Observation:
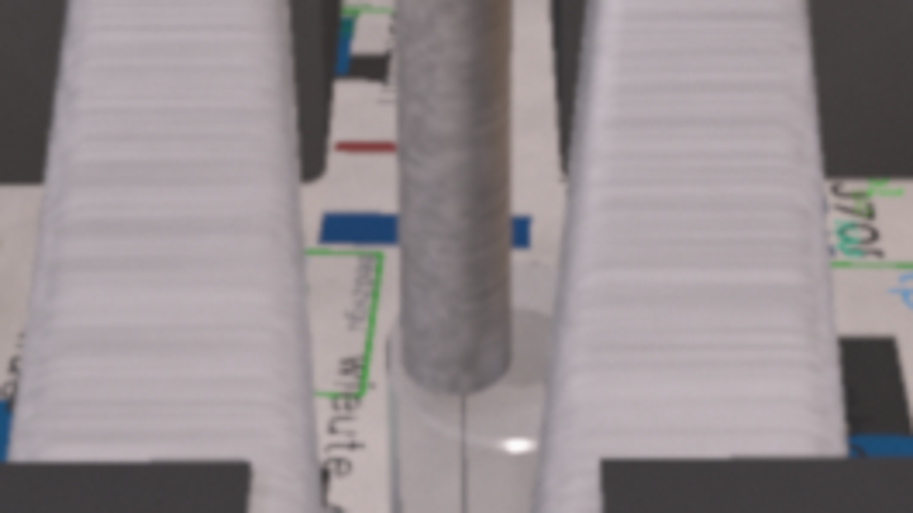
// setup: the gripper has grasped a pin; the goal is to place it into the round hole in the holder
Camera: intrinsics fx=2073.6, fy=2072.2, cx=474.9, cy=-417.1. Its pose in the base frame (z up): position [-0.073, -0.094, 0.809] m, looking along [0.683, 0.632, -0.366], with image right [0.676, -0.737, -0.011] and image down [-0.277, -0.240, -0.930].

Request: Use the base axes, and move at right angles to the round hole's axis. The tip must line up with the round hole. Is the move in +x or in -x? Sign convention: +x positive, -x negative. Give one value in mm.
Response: 5
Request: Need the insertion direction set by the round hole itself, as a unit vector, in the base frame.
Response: [-0.01, 0.00, -1.00]
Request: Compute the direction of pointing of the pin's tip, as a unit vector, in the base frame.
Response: [-0.01, 0.00, -1.00]
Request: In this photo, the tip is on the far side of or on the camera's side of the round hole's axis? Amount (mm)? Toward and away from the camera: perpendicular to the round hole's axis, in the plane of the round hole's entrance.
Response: Camera's side, 3 mm
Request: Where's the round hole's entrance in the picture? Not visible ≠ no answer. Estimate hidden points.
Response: (516, 346)
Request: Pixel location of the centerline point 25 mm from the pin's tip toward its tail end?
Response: (453, 30)
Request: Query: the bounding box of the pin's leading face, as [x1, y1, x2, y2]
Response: [401, 322, 511, 400]
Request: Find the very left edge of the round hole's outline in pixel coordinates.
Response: (460, 346)
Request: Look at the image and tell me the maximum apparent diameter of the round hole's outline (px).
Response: 112 px
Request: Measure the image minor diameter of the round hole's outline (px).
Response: 78 px
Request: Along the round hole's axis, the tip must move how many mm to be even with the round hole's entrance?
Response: 2 mm
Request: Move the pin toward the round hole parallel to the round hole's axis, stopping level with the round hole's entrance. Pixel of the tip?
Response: (456, 383)
